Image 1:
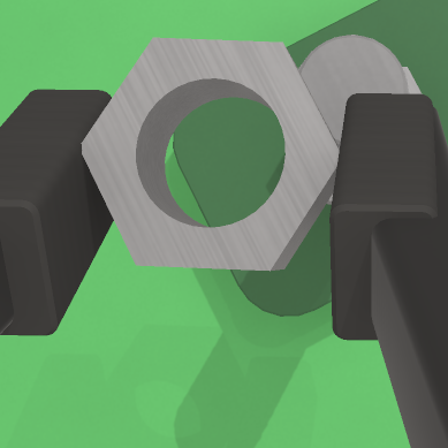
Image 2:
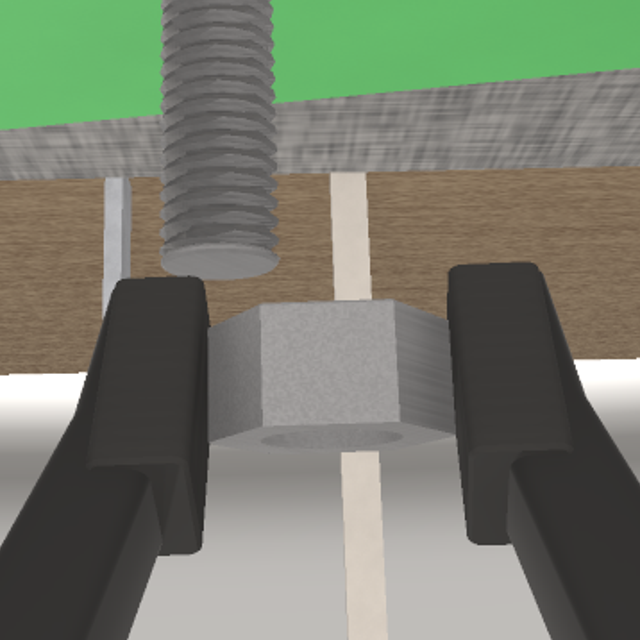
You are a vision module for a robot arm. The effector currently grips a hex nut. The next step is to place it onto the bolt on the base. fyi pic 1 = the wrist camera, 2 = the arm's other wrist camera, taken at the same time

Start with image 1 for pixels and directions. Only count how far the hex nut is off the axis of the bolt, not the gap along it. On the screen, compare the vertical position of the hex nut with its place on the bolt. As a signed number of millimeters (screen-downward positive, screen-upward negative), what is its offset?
+11.2 mm
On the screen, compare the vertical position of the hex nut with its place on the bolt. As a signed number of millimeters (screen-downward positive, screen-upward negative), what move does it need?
-11.2 mm
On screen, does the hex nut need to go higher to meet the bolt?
Yes
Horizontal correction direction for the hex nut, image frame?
right
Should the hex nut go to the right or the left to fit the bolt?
It should go to the right.
